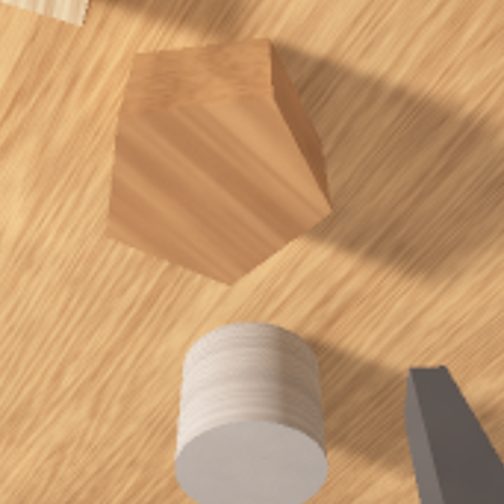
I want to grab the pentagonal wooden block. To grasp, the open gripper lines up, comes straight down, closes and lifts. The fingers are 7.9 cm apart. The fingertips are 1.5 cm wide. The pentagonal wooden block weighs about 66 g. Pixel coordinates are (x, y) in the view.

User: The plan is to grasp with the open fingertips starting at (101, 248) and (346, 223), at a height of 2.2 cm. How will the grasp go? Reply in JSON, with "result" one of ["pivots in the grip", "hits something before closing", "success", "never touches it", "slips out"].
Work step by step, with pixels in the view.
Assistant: Way in: clear.
The fingers overlap it by 1.7 cm from their tips.
They meet a corner or a slope.
That's too steep for friction to hold.
Answer: {"result": "slips out"}
